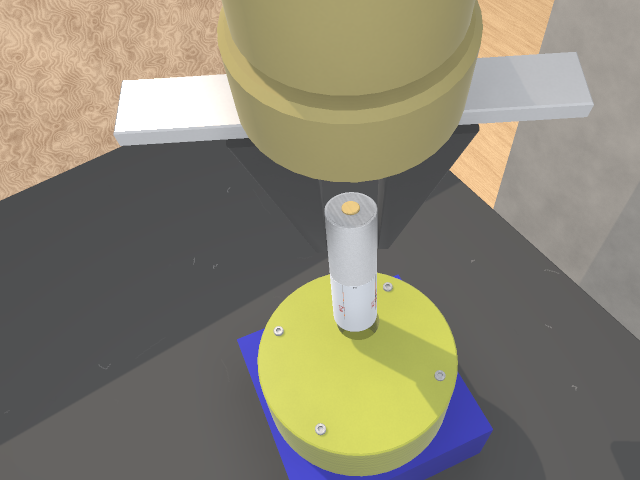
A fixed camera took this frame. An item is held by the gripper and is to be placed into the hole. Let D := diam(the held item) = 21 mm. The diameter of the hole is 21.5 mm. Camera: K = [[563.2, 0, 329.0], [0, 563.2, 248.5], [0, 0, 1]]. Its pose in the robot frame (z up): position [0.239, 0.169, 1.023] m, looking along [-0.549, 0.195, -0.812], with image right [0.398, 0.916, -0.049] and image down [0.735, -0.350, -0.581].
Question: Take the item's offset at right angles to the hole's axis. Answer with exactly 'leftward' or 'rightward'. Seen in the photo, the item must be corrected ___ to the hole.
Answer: rightward
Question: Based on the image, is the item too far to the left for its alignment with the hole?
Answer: Yes
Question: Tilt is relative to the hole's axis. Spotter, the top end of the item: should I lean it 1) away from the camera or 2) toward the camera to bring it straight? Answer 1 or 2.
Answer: 2
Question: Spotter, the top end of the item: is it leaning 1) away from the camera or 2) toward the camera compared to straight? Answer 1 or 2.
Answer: 1
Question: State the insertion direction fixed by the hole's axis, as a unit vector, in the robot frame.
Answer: [0.00, 0.00, -1.00]
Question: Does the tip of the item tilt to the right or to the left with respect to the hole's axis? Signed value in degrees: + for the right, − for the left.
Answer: +1
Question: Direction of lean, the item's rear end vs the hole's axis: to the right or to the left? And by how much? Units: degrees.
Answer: Left, 1 degree
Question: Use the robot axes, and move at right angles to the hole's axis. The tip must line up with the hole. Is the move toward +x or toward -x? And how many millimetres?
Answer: -x, 1.7 mm
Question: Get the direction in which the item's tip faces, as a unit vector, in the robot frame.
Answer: [0.11, -0.04, -0.99]
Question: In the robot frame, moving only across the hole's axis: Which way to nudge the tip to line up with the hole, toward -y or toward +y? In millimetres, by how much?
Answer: +y, 2.2 mm
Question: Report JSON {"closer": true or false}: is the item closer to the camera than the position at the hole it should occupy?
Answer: {"closer": true}
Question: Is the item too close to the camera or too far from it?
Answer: Too close
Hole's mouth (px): [358, 320]
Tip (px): [355, 314]
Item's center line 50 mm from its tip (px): [352, 243]
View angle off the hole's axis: 28 degrees
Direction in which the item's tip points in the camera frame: [0.06, 0.67, 0.74]
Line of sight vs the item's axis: 36 degrees
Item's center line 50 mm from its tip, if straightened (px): [353, 255]
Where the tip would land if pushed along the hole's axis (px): [355, 325]
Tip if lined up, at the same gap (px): [357, 309]
